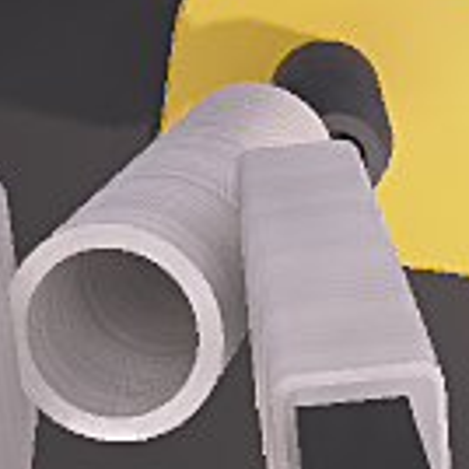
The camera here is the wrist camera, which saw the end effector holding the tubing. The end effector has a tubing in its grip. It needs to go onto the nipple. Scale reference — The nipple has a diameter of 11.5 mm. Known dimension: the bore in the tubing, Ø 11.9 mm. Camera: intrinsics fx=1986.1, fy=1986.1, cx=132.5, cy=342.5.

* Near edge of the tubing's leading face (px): [246, 82]
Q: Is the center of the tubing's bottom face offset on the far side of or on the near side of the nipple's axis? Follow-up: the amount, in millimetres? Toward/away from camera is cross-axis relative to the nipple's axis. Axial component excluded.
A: 0.8 mm to the near side
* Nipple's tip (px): [335, 161]
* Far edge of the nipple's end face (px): [338, 208]
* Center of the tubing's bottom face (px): [252, 164]
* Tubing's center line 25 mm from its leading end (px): [196, 232]
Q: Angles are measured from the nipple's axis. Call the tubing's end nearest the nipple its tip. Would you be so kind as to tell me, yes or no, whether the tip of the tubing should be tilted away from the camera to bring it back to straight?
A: No
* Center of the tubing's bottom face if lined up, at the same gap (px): [335, 166]
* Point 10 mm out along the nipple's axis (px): [339, 192]
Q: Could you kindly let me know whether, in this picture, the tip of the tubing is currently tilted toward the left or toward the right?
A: The tip is tilted toward the right.
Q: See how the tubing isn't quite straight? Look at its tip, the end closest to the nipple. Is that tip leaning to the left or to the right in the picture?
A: Right
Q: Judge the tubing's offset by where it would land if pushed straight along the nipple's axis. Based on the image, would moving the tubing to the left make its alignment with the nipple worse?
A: Yes
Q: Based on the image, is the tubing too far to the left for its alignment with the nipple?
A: Yes
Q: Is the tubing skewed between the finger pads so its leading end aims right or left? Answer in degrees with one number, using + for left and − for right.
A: -13
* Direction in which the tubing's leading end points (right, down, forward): [0.23, -0.30, 0.93]
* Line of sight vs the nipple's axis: 16°
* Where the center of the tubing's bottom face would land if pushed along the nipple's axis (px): [252, 160]
